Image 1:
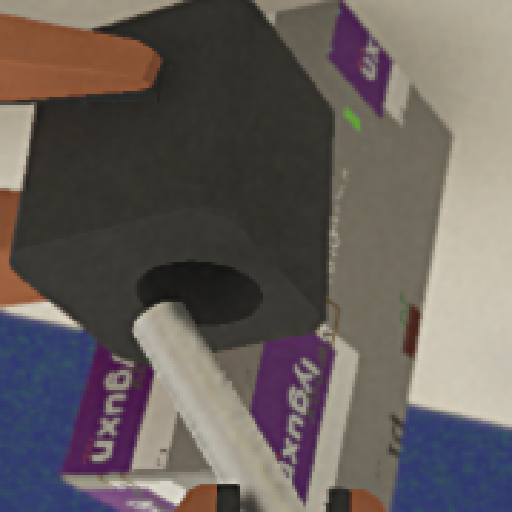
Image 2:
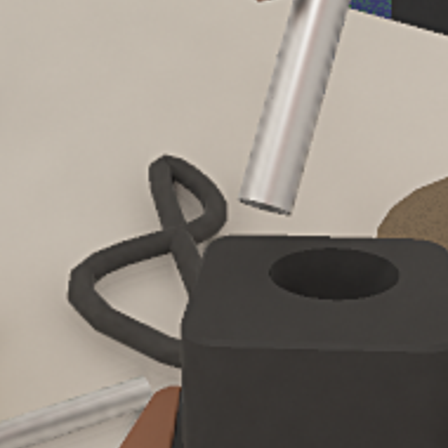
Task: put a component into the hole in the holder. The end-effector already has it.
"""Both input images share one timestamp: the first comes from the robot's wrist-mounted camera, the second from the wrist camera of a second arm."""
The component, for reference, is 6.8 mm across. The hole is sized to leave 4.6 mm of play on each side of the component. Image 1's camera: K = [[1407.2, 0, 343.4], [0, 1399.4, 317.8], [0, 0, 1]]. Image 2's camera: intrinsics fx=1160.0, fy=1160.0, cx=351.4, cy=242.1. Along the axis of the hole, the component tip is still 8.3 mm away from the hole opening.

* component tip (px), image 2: [264, 207]
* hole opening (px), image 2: [334, 272]
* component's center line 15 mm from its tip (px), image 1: [217, 418]
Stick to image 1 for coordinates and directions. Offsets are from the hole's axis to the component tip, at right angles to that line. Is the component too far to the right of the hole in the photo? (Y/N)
N
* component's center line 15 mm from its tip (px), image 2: [297, 89]
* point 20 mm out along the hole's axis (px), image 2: [338, 115]
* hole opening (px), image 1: [199, 294]
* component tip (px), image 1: [159, 319]
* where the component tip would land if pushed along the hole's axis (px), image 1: [165, 260]
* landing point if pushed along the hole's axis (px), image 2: [264, 270]
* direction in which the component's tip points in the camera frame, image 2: [-0.26, 0.96, -0.12]
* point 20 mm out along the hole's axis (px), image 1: [186, 436]
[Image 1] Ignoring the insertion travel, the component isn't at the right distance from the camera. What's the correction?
Move it farther from the camera.
